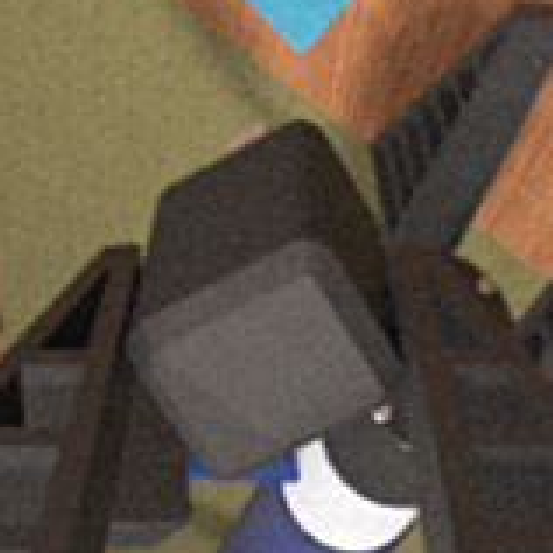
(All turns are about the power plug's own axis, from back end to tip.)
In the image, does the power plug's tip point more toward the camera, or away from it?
away
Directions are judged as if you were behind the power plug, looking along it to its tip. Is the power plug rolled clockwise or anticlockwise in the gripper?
anticlockwise
